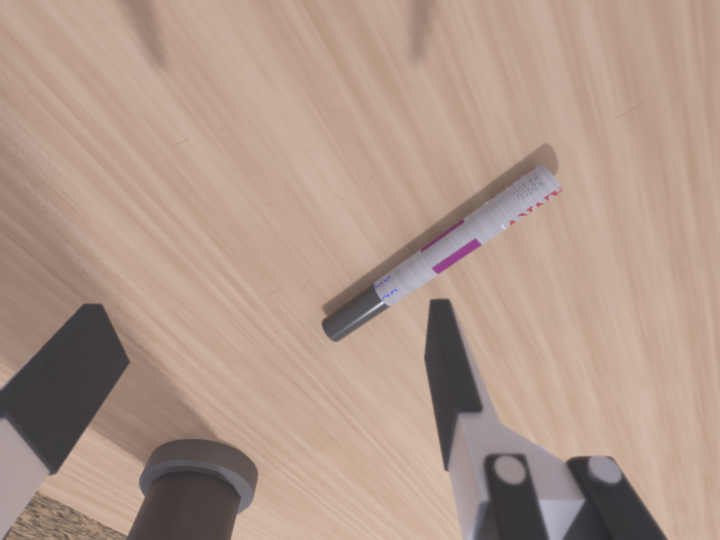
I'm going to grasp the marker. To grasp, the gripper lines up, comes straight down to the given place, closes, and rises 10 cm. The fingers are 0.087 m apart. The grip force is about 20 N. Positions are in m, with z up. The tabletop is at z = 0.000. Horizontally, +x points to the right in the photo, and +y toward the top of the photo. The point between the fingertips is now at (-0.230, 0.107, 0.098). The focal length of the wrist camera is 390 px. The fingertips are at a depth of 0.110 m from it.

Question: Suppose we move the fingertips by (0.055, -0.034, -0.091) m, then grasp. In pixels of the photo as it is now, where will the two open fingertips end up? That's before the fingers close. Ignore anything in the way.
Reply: (335, 262) and (501, 260)

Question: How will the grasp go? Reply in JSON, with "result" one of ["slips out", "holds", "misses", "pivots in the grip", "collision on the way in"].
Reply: {"result": "holds"}

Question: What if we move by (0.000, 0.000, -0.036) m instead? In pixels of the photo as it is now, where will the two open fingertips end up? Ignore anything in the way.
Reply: (170, 264) and (412, 261)

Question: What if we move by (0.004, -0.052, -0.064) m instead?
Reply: (229, 324) and (406, 321)

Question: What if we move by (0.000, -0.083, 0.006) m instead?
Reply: (183, 504) and (408, 502)

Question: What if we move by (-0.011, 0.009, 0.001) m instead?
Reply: (65, 311) and (389, 306)

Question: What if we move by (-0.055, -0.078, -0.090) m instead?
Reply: (149, 328) and (298, 326)

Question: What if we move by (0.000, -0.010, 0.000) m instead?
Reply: (129, 358) and (423, 355)

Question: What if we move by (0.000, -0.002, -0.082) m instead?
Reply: (212, 215) and (400, 212)
